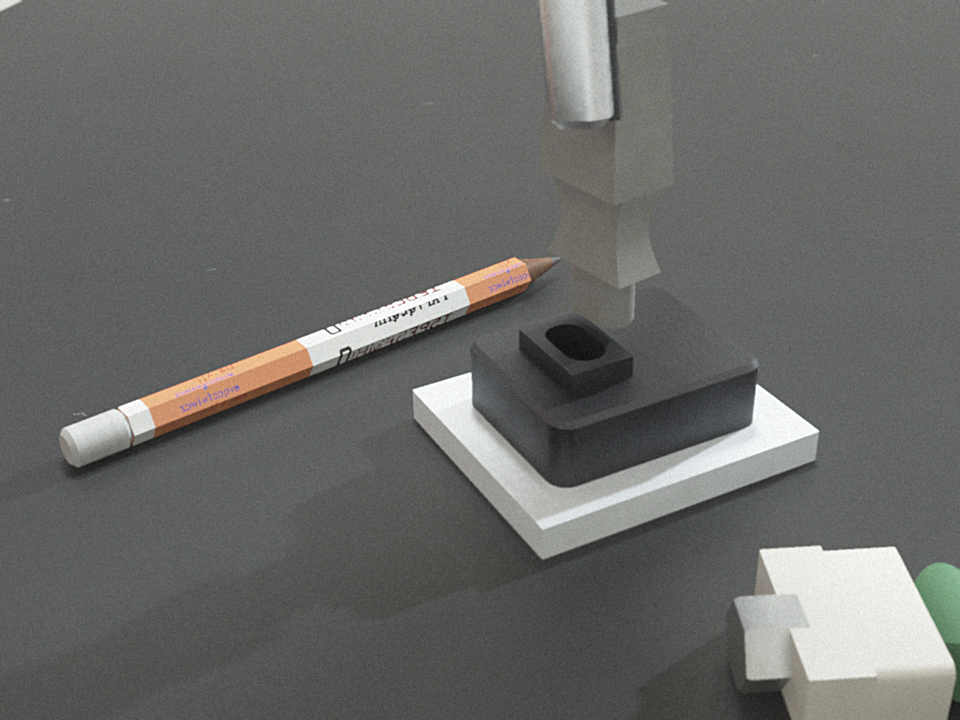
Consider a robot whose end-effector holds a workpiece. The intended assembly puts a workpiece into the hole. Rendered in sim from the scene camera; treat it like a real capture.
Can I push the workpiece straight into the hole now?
Not yet. Twist the workpiece 9° clockwise, as seen from its upper end. Shift the workpiece 4.6 mm left and 6.3 mm toward the camera. Then slide it straight in.
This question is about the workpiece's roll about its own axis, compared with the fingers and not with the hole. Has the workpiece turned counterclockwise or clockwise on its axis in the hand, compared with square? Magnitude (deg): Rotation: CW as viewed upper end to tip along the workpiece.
30° clockwise
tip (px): [601, 313]
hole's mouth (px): [575, 342]
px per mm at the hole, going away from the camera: 2.9
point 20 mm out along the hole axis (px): [577, 241]
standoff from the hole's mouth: 2.5 mm
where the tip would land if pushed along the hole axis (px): [601, 325]
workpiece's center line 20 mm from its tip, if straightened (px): [605, 212]
